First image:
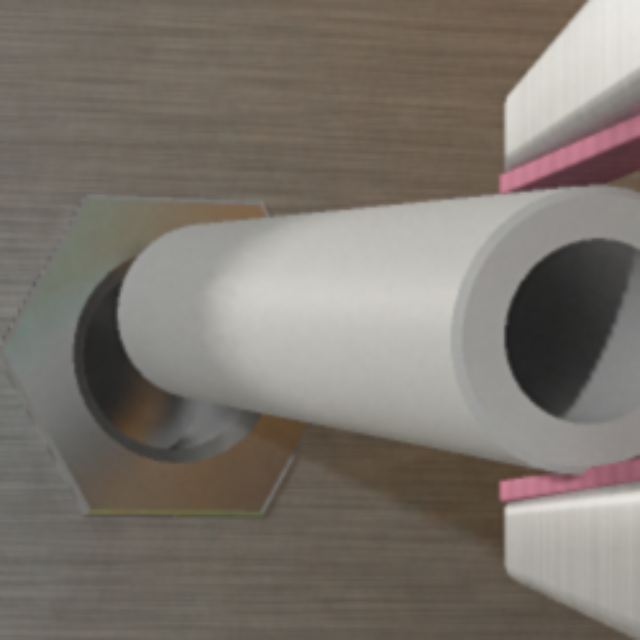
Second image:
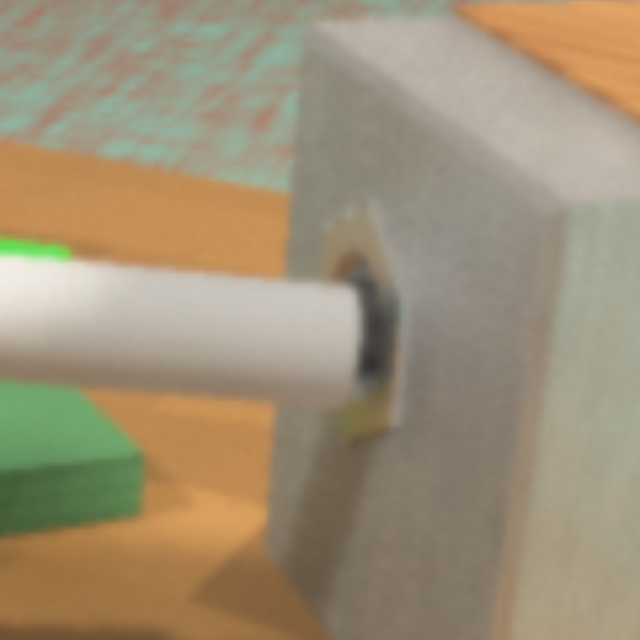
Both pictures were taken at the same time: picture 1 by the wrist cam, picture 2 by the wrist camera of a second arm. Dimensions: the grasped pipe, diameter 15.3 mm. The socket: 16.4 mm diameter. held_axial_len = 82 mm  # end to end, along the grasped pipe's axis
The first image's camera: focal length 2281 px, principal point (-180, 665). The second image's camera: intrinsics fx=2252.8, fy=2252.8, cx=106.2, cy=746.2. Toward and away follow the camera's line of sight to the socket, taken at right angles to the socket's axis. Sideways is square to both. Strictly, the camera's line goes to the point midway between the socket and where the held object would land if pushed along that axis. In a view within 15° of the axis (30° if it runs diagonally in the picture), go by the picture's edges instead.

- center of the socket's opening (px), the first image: (176, 355)
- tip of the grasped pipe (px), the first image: (202, 311)
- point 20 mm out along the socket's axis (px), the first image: (259, 322)
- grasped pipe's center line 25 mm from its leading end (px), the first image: (283, 316)
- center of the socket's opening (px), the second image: (355, 325)
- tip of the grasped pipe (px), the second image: (343, 348)
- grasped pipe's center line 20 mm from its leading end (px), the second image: (188, 334)
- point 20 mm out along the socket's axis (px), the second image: (205, 335)
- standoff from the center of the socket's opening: 2.7 mm
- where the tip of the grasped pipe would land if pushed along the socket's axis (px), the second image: (364, 346)
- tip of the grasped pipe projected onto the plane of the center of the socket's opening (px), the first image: (192, 316)
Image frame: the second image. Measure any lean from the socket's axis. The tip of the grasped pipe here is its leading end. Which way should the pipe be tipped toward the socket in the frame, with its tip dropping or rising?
rising
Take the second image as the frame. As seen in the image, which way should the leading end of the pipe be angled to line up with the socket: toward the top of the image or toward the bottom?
top
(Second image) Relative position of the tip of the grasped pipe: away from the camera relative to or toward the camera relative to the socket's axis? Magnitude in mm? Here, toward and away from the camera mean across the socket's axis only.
2.8 mm toward
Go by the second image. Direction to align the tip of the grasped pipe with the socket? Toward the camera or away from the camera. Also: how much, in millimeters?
2.8 mm away
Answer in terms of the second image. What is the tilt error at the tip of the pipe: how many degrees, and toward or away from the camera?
7° toward the camera
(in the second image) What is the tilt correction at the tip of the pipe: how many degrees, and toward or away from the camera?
7° away from the camera
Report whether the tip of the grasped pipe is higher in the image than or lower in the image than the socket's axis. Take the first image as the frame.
higher
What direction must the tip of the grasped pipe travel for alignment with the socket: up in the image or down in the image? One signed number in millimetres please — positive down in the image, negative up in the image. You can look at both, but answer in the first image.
2.7
